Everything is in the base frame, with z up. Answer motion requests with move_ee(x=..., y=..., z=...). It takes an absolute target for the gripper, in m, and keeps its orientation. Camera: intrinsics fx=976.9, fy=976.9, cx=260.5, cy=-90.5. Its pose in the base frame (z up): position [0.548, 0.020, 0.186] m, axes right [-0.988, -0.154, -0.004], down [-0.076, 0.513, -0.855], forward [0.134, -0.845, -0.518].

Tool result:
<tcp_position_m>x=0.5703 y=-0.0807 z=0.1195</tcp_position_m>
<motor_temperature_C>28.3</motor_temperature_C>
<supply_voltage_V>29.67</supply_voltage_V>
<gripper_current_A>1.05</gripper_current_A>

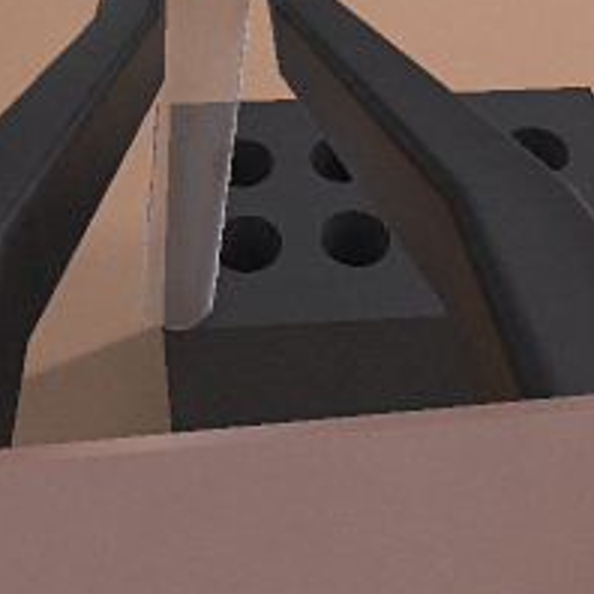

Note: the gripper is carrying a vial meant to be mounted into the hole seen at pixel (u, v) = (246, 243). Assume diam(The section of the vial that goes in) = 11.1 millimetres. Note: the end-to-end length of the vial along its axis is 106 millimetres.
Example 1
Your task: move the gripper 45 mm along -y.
move_ee(x=0.5703, y=-0.1257, z=0.1195)
